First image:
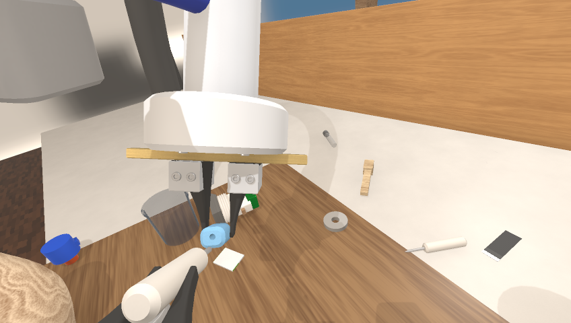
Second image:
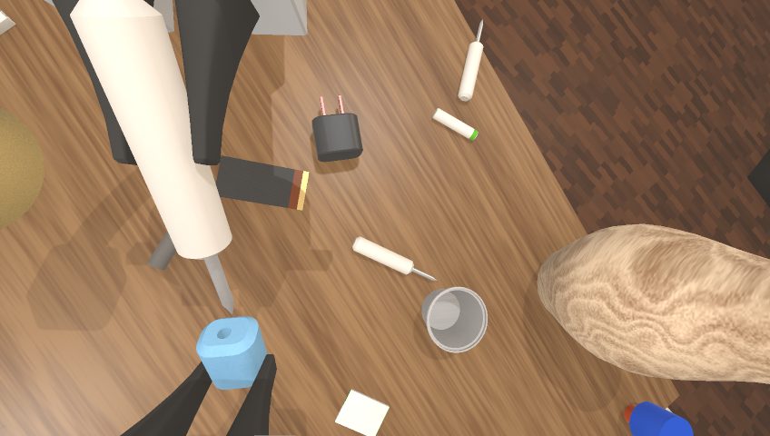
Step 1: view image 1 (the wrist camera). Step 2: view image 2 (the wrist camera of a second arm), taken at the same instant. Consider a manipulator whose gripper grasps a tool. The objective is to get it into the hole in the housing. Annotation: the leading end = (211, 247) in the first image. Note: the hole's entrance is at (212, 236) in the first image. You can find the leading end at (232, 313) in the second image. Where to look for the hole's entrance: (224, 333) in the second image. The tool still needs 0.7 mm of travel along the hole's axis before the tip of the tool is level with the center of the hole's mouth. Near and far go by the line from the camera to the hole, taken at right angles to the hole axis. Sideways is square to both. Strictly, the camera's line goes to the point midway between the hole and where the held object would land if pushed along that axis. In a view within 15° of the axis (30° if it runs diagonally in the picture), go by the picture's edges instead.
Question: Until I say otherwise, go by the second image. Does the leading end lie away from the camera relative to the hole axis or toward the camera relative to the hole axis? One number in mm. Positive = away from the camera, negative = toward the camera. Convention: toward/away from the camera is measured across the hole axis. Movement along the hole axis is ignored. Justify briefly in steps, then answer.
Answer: The second image: leading end at (232, 313), hole at (224, 333)
The first image: leading end at (211, 247), hole at (212, 236)
Let g be the gap along the axis, d the offset away from the second image's camera, and s the offset to the right in the second image
s ≈ 3.3 mm
In the second image it looks 3.9 mm out along the axis: 0.67 g + 0.74 d - 0.02 s = 3.9
In the first image it looks 4.7 mm across the axis (down is positive): 1.0 d + 0.01 s = 4.7
Solving: g = 0.8 mm, d = 4.7 mm
Answer: 4.7
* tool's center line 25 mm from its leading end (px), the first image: (195, 260)
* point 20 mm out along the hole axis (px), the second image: (200, 276)
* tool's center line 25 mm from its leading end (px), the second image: (203, 239)
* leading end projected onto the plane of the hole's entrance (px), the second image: (232, 314)
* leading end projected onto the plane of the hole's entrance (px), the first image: (211, 247)
